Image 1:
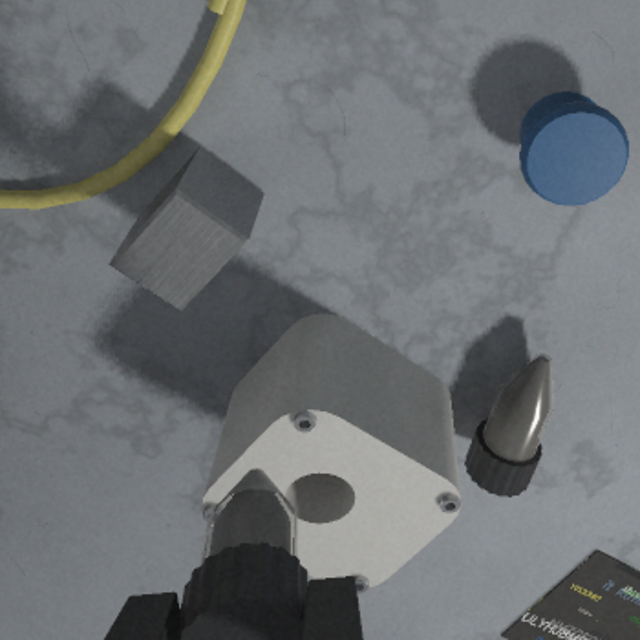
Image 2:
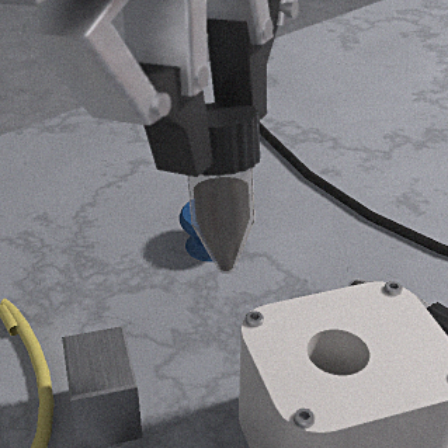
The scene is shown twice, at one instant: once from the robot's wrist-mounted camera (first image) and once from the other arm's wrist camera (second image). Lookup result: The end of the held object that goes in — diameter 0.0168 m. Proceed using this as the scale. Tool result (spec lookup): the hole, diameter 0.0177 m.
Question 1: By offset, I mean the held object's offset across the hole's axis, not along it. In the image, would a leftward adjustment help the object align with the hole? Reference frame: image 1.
No
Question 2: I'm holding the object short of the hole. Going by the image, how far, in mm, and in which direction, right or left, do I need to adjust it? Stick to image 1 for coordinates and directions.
15 mm, right
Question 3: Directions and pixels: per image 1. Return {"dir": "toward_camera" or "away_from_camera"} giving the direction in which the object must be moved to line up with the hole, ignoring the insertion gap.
{"dir": "away_from_camera"}
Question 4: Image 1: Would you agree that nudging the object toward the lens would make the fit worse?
Yes
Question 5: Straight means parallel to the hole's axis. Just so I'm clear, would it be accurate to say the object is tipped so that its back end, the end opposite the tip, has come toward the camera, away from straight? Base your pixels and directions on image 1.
Yes
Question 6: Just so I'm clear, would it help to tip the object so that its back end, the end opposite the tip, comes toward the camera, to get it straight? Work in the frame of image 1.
No
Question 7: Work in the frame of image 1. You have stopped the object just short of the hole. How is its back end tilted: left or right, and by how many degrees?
Right, 5°
